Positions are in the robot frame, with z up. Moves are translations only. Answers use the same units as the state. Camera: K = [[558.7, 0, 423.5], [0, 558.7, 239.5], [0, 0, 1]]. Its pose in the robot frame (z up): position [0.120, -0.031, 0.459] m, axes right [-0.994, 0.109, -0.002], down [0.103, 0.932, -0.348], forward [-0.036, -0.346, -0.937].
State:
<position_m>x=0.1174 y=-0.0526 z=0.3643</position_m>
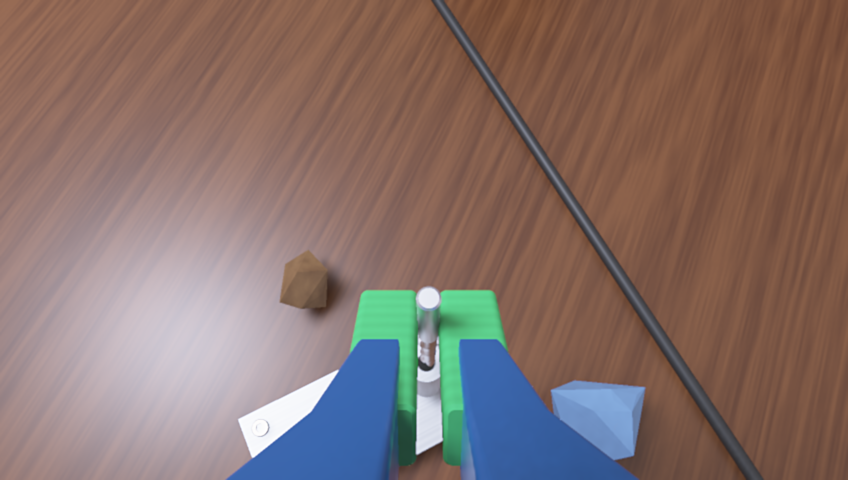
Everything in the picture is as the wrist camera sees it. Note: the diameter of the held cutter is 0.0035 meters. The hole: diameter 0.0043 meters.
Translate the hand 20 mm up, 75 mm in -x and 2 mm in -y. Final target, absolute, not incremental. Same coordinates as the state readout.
x=0.0424 y=-0.0546 z=0.3843
